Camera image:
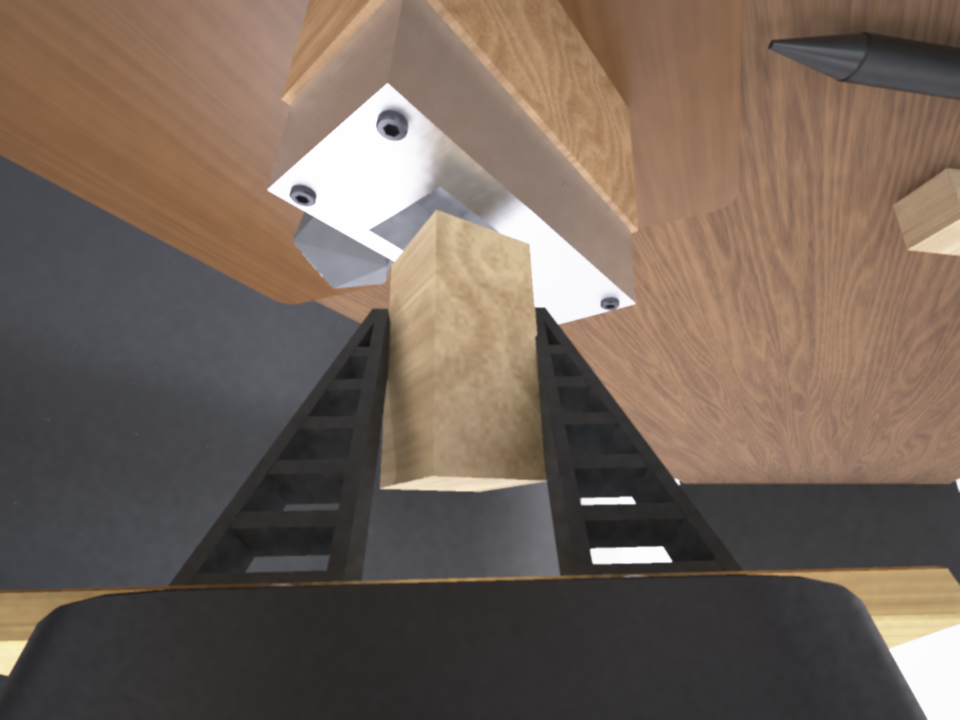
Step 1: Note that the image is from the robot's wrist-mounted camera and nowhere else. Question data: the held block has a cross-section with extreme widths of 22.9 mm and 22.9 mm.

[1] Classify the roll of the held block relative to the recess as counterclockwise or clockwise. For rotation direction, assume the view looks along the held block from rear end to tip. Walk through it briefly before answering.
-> Across its tip, its midline runs from [411, 239] to [500, 267]
Matched to the recess, that would run from [420, 232] to [490, 273]
So it's rolled about 17° counterclockwise
Final answer: Counterclockwise
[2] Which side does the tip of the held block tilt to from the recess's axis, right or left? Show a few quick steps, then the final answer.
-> Tip at [458, 254]
50 mm back along its center line: [460, 484]
If it were straight, that would be at [438, 484]
The difference has a component of 21.7 px right
At about 5.36 px/mm, that's 21.7 / 5.36 = 4.0 mm
Its rear end leans asin(4.0 / 50) = 5° that way, so its tip points left
Final answer: Left
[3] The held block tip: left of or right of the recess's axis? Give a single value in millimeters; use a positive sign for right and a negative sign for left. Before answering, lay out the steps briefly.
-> Tip at [458, 254], recess at [440, 236]
Gap along the axis ≈ 7.7 mm
Pushed straight in, it lands at [461, 225]
Its miss has a component of 19.1 px right
Scale that way ≈ 4.24 px/mm
Offset = 19.1 / 4.24 = 4.5 mm
Final answer: 4.5
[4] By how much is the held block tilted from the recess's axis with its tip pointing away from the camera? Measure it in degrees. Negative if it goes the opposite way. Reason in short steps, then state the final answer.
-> If it were straight, the held block would be seen about 58° from end-on
It's seen about 57° from end-on
Its rear end leans 58 - 57 = 1° closer to the camera, so its tip points farther from the camera
Final answer: 1
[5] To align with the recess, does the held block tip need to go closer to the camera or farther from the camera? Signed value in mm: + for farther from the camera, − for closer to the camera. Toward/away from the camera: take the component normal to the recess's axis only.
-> 5.3
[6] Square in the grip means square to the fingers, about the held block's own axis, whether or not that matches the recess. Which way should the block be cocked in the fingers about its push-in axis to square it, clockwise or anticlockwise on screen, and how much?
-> anticlockwise, 30°
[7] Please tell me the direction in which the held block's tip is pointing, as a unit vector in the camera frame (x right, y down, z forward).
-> [-0.02, -0.93, 0.37]
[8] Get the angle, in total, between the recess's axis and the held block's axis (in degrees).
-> 5°
